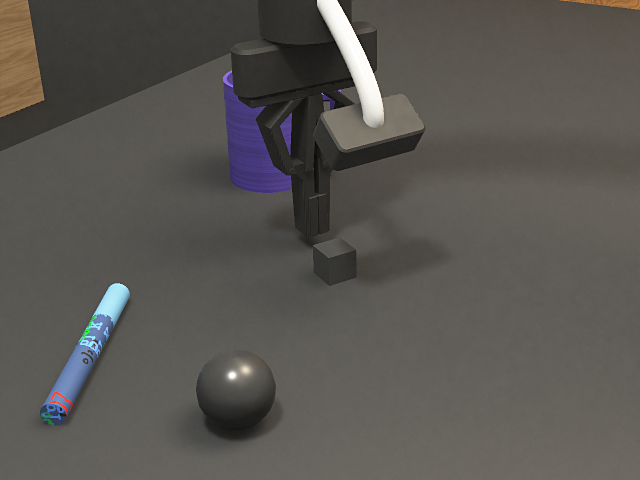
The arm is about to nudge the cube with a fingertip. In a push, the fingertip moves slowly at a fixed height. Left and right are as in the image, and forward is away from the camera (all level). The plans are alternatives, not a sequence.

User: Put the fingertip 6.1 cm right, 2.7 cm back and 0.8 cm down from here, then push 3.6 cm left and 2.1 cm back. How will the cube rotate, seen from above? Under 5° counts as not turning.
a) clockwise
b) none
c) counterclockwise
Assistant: b

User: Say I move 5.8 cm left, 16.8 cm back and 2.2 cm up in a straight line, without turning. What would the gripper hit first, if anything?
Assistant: Nothing

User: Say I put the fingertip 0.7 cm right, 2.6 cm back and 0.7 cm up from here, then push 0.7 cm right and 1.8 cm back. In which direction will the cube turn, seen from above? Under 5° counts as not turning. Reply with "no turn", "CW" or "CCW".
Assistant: no turn

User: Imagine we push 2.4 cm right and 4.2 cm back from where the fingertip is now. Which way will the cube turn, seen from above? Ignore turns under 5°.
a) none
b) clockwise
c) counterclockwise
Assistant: b

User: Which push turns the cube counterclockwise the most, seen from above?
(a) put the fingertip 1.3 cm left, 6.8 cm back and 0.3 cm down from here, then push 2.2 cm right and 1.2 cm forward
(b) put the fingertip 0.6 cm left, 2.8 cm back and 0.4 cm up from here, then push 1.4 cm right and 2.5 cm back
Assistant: (b)

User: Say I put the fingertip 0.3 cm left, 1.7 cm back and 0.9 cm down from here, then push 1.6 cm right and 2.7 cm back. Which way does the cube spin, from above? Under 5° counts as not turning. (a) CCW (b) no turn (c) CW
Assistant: b

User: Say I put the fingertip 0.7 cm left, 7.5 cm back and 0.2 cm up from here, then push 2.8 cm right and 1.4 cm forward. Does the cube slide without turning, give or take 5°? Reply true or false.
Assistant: false

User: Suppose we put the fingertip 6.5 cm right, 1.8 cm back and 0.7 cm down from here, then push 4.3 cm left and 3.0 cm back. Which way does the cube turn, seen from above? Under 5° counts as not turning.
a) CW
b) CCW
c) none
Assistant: c

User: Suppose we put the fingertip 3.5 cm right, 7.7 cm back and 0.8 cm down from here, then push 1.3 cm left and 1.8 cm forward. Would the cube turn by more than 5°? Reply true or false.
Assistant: false
